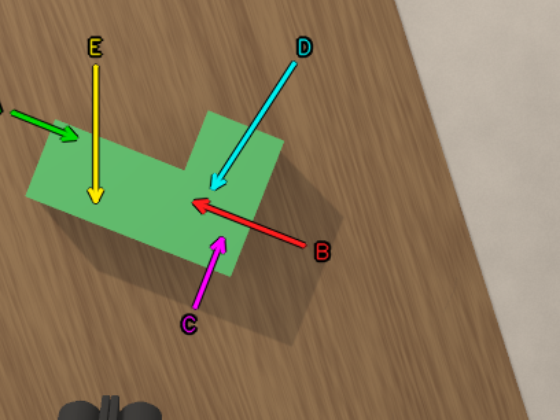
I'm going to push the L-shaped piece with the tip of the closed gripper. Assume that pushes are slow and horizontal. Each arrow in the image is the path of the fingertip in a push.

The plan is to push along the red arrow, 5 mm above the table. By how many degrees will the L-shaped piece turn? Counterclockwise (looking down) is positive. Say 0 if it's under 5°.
0
